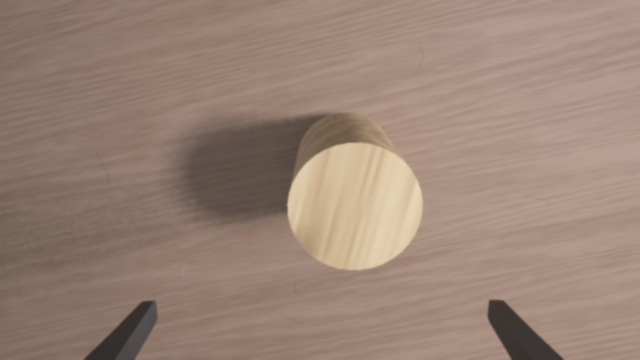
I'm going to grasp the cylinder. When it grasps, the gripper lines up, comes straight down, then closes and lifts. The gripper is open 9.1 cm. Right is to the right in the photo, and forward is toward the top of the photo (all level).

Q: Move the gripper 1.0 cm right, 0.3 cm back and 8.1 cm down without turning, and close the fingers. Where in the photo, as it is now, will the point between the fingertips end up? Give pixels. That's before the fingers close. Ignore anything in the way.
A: (344, 216)

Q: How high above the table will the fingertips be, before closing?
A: 6.7 cm

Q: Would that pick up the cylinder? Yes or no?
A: Yes
